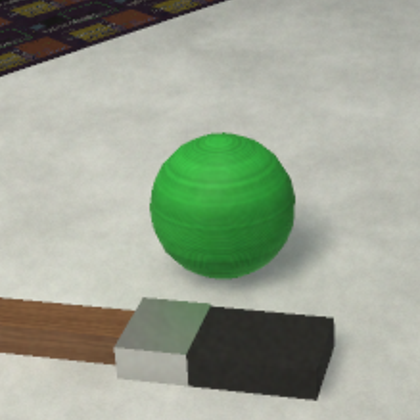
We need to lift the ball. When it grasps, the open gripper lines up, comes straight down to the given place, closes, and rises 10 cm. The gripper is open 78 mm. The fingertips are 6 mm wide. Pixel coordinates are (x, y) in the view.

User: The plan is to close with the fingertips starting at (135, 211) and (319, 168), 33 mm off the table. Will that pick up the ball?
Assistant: Yes.
